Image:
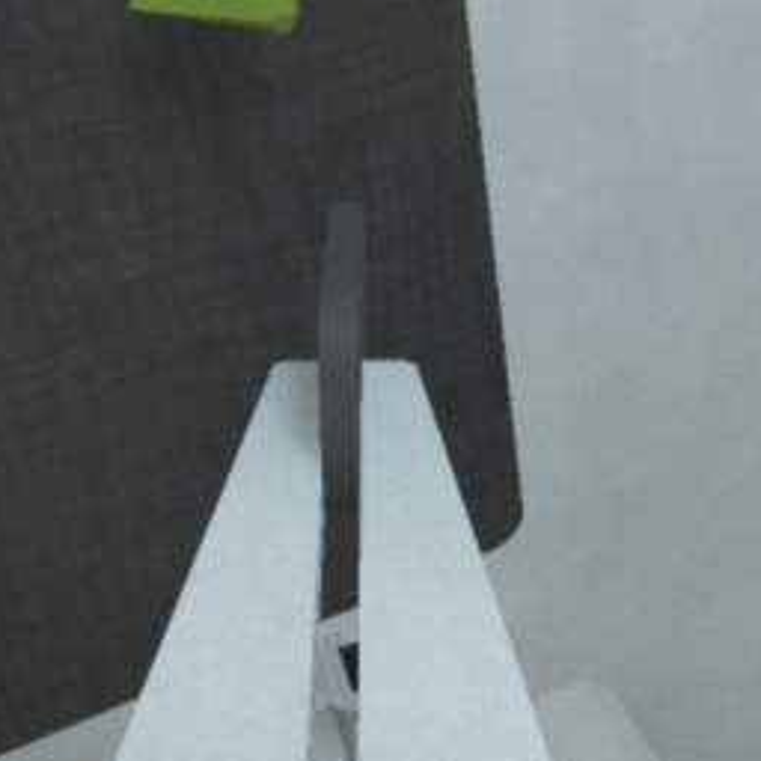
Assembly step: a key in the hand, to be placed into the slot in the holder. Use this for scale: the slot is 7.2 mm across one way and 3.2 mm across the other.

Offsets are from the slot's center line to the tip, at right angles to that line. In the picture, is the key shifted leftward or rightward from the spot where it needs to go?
It's shifted leftward.
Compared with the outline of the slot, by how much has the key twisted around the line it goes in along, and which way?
Clockwise, 19°.
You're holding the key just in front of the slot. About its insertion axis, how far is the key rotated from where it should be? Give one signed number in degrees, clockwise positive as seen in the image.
+19°
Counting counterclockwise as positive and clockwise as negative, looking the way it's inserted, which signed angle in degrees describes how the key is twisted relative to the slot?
-19°
